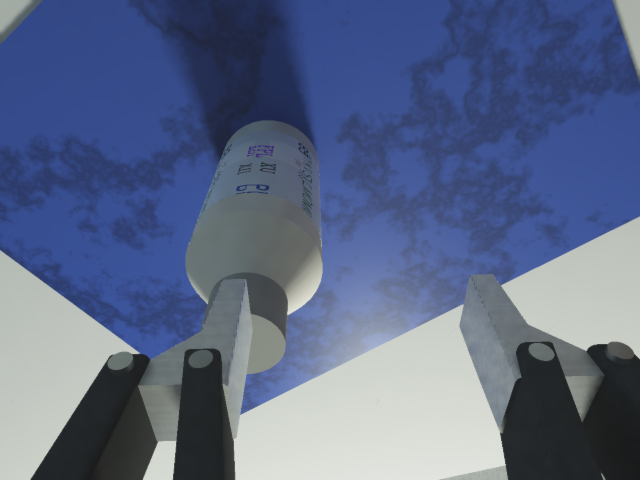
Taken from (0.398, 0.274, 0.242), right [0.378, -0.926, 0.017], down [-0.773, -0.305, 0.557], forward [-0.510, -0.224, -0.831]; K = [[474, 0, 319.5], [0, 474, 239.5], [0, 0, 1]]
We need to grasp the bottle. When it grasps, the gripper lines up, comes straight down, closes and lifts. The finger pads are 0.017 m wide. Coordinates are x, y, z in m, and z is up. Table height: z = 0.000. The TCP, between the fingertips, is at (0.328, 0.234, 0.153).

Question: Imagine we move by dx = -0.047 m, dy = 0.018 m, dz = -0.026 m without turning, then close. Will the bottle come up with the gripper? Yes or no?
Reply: Yes

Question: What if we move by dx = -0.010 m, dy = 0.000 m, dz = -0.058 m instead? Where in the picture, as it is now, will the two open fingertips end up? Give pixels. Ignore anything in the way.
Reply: (258, 217) and (407, 214)

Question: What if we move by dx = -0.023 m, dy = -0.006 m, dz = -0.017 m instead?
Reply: (252, 328) and (427, 324)

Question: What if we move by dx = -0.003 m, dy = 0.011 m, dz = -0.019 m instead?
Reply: (217, 256) and (408, 253)

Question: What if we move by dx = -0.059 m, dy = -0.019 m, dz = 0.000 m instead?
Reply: (252, 449) and (418, 446)
